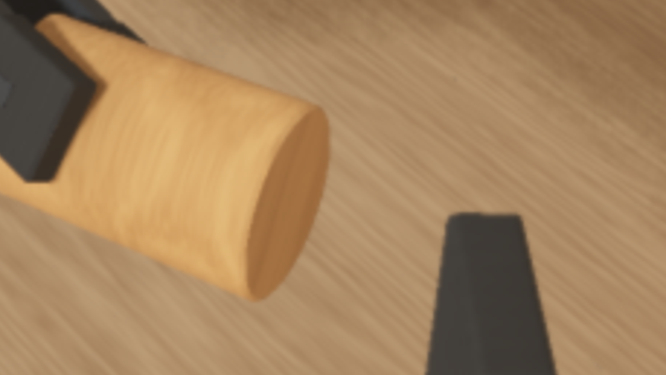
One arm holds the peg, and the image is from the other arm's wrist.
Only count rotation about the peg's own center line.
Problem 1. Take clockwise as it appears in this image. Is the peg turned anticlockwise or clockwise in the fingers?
clockwise
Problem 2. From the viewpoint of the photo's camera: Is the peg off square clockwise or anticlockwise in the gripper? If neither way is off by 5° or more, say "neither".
clockwise
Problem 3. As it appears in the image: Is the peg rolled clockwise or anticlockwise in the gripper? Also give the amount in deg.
clockwise, 8°
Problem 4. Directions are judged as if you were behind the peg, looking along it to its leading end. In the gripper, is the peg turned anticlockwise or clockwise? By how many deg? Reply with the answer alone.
anticlockwise, 8°
